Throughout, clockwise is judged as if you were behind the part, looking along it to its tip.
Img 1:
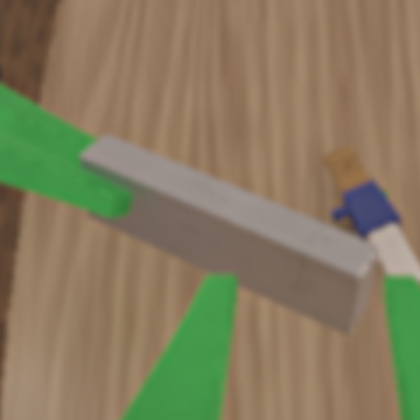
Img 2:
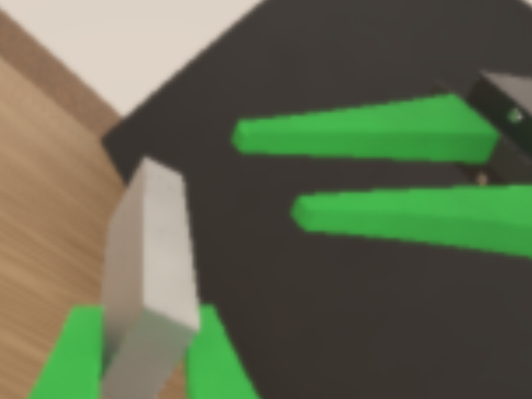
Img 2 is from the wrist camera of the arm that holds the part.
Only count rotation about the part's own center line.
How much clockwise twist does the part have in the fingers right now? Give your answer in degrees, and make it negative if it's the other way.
27.3
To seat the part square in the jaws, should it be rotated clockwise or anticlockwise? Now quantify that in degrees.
anticlockwise, 27.3°
